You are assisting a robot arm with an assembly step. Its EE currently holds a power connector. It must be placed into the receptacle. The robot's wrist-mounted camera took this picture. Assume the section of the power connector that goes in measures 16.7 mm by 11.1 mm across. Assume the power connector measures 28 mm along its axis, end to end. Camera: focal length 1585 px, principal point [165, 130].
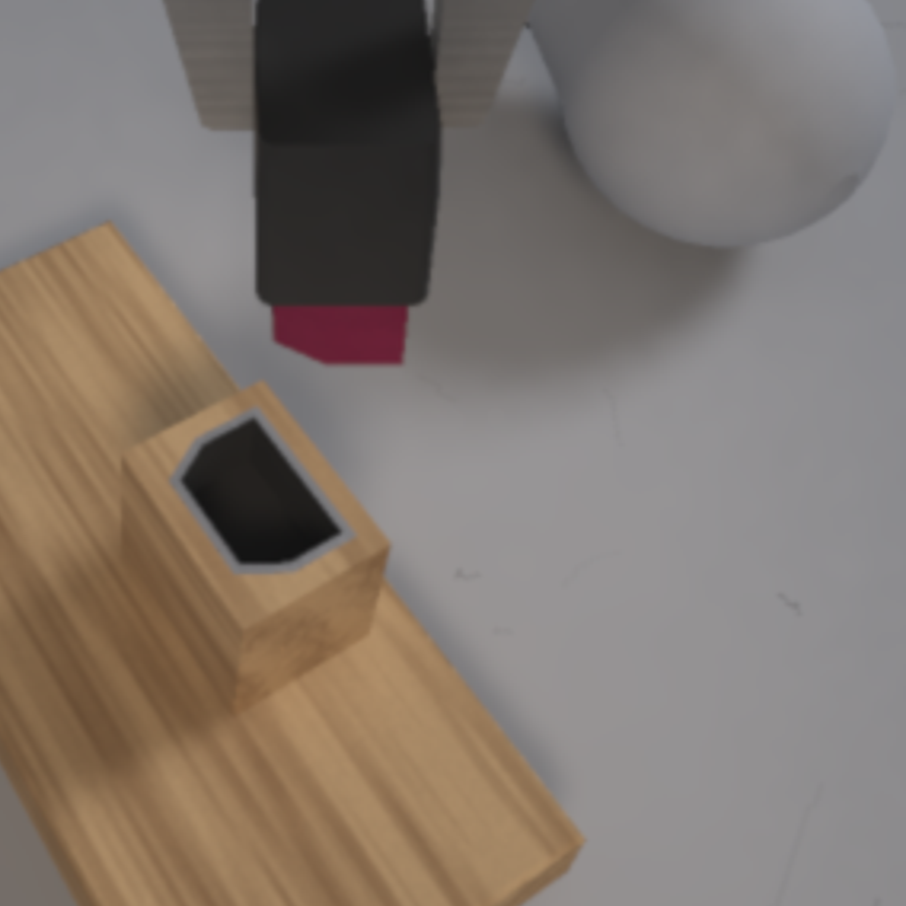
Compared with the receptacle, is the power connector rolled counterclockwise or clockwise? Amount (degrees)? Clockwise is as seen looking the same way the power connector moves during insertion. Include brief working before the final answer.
Across its leading end, its midline runs from [271, 291] to [395, 290]
Matched to the receptacle, that would run from [282, 318] to [383, 264]
So it's rolled about 33° clockwise
=> Clockwise, 33 deg

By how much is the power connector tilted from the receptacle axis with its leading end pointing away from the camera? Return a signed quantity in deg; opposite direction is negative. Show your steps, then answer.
Leading end at [333, 290]
20 mm back along its center line: [341, 134]
If it were straight, that would be at [357, 138]
The difference has a component of 2.9 px farther from the camera
At about 8.94 px/mm, that's 2.9 / 8.94 = 0.3 mm
Its upper end leans asin(0.3 / 20) = 1° that way, so its leading end points closer to the camera
=> -1

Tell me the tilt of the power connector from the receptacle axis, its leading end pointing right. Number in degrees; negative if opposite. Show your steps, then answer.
Leading end at [333, 290]
20 mm back along its center line: [341, 134]
If it were straight, that would be at [357, 138]
The difference has a component of 16.3 px left
At about 12.46 px/mm, that's 16.3 / 12.46 = 1.3 mm
Its upper end leans asin(1.3 / 20) = 4° that way, so its leading end points right
=> +4

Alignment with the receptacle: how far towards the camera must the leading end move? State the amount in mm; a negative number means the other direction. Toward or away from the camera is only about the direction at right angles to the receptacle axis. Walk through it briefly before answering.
Leading end at [333, 290], receptacle at [253, 497]
Gap along the axis ≈ 43.0 mm
Pushed straight in, it lands at [296, 531]
Its miss has a component of 27.1 px closer to the camera
Scale that way ≈ 8.03 px/mm
Offset = 27.1 / 8.03 = 3.4 mm
=> -3.4
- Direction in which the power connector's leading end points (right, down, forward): [0.04, 0.71, 0.71]
